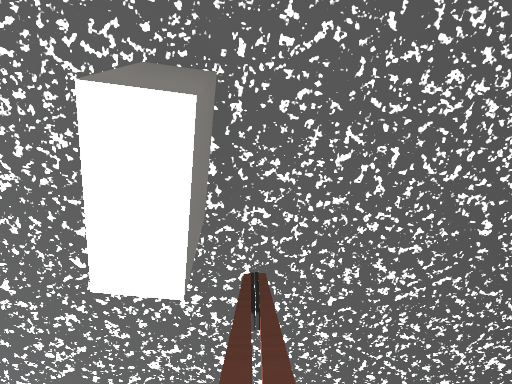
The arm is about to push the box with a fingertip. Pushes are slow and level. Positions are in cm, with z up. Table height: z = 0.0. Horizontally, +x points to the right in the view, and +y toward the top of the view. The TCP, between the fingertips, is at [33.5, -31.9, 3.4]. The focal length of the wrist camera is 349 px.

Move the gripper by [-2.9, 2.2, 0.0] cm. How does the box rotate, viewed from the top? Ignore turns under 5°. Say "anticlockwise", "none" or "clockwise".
clockwise
